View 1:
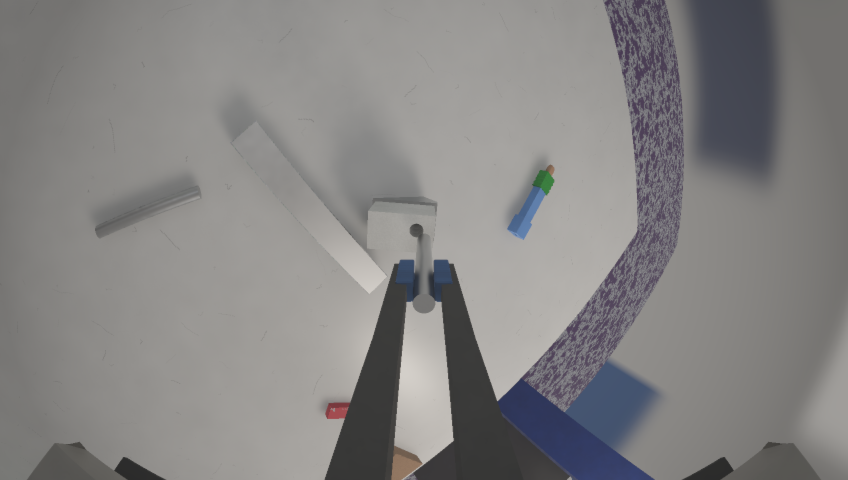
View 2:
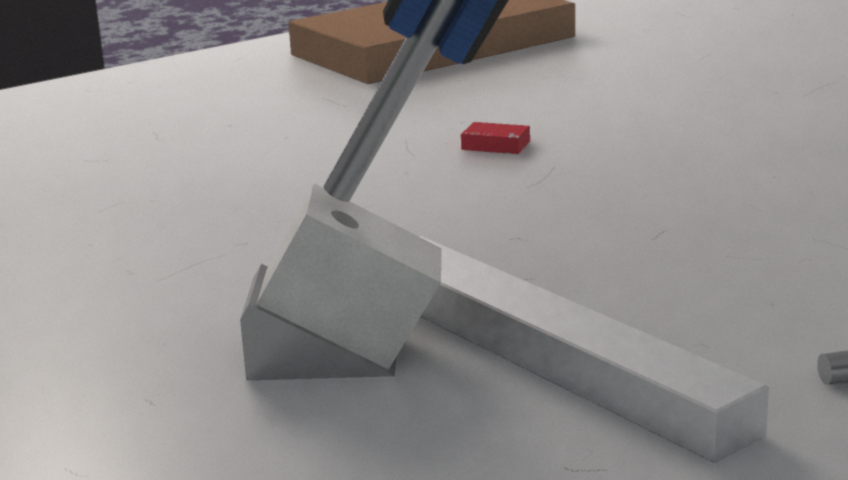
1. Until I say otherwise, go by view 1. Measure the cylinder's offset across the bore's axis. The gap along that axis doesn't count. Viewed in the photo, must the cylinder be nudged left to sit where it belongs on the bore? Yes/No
Yes
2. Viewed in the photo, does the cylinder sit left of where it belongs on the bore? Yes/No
No
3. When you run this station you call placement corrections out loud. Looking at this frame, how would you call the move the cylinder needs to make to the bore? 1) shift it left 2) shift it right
1
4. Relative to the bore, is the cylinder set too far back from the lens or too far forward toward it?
Too far back from the lens, 4.5 mm.
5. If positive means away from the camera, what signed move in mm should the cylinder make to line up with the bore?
-4.5 mm
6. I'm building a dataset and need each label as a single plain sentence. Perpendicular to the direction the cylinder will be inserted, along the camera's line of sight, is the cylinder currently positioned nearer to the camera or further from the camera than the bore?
It is positioned further from the camera.
